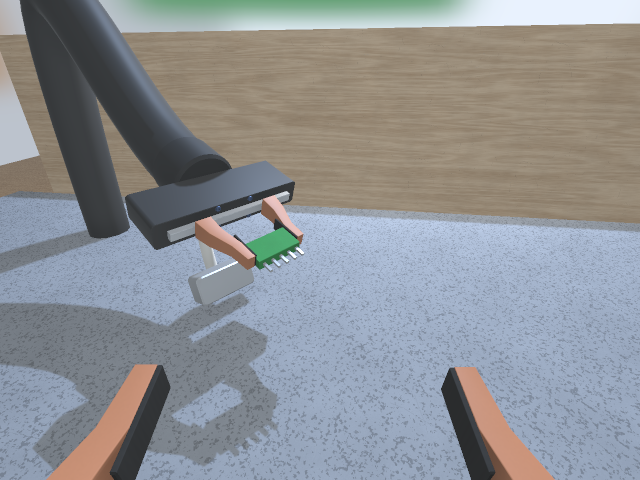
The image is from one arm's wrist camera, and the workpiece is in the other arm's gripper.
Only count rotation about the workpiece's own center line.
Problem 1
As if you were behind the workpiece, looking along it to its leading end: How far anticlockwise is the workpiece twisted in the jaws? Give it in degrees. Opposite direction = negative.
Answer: -6
